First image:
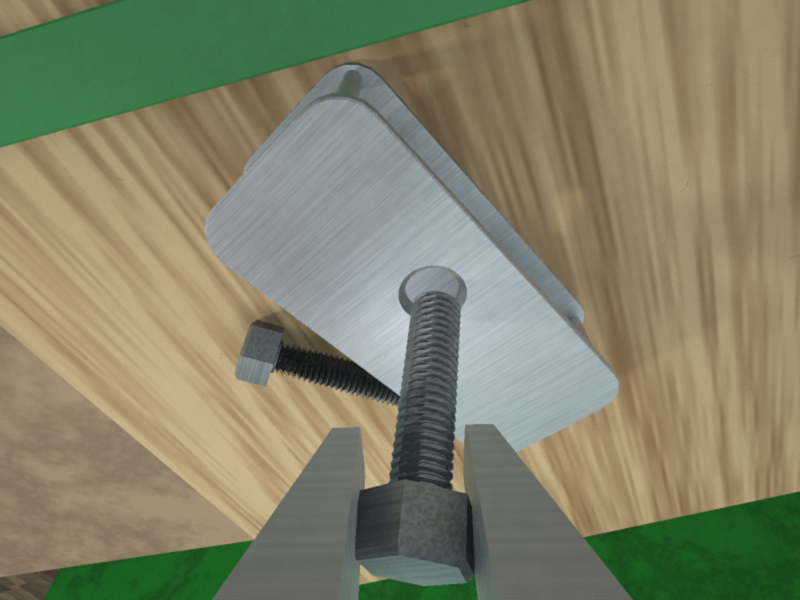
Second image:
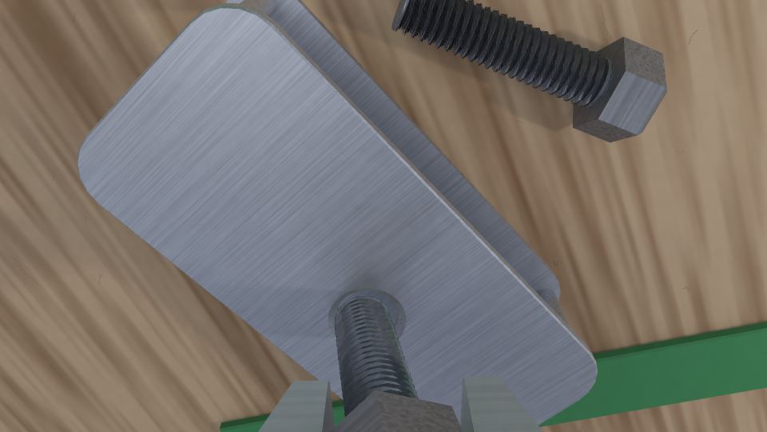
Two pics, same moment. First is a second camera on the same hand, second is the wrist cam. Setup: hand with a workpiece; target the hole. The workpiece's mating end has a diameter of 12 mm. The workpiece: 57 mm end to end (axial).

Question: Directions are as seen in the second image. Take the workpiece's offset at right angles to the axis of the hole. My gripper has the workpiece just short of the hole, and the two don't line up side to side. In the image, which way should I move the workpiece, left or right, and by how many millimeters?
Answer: Right, 0.9 mm

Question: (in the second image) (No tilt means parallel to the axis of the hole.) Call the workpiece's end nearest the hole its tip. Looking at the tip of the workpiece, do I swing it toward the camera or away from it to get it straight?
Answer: Toward

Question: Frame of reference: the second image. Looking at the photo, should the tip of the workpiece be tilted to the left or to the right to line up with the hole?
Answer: To the right.

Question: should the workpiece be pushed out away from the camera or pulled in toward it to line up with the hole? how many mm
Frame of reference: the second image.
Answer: pushed out away from the camera, 1.7 mm

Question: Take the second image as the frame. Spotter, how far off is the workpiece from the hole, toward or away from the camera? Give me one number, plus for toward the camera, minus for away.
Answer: +1.7 mm
